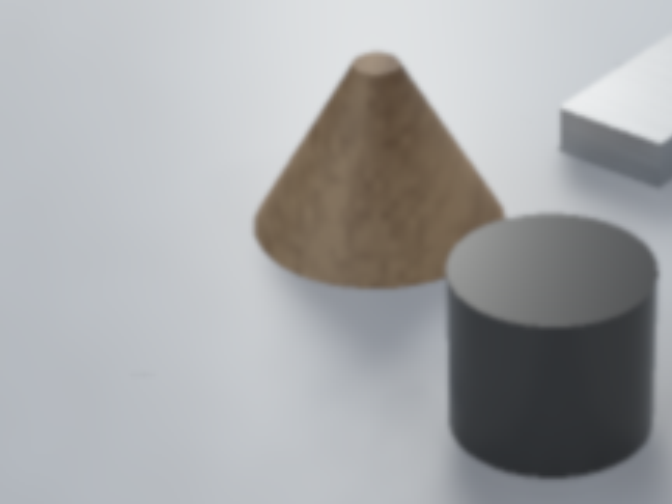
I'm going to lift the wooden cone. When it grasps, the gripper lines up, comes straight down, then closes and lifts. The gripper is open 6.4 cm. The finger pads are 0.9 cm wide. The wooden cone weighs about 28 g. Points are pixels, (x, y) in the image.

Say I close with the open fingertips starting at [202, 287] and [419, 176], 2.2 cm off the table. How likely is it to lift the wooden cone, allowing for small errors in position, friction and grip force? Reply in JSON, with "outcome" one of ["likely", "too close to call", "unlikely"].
{"outcome": "unlikely"}
